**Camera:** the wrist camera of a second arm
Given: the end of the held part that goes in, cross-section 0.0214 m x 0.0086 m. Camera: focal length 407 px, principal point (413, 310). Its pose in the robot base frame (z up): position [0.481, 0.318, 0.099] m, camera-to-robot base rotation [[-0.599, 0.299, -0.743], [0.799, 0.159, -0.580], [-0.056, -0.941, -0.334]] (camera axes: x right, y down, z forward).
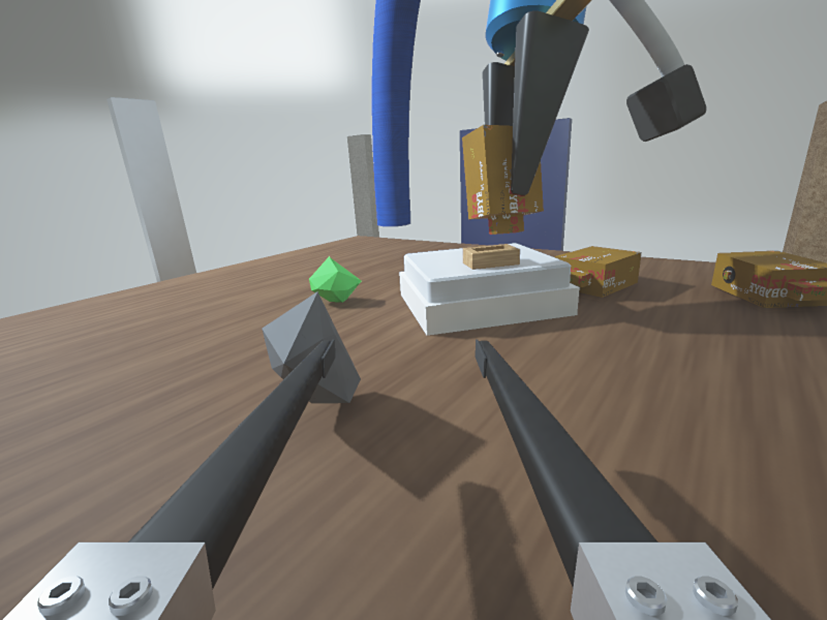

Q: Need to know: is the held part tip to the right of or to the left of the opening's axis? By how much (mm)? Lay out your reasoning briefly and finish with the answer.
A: Tip at (506, 233), opening at (490, 248)
Gap along the axis ≈ 9.5 mm
Pushed straight in, it lands at (506, 247)
Its miss has a component of 15.8 px right
Scale that way ≈ 1.55 px/mm
Offset = 15.8 / 1.55 = 10.2 mm
Answer: 10.2 mm right
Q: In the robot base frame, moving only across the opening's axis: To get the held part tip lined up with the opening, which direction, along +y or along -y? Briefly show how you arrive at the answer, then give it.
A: Move right ≈ -10.2 mm, along [-0.43, 0.90, 0.00]
Move to the far side ≈ -1.6 mm, along [-0.90, -0.43, 0.00]
y: -10.2 × 0.9 + -1.6 × -0.43 = -8.5 mm
Answer: -y
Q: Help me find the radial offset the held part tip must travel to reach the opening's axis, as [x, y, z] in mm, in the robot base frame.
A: [5.8, -8.5, 0.0]
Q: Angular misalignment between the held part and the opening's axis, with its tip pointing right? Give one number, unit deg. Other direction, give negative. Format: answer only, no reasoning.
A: 5
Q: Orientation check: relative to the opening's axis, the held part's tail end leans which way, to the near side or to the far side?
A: Far side
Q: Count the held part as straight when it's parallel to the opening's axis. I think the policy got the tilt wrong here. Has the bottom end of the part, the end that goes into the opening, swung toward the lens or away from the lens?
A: toward
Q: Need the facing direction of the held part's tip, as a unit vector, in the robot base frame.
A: [0.15, 0.17, -0.97]
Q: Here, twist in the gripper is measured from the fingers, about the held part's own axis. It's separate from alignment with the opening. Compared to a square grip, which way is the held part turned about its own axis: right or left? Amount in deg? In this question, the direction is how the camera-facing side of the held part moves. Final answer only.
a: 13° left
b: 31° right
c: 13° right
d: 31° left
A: c
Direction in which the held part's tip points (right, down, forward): [0.10, 0.99, 0.12]
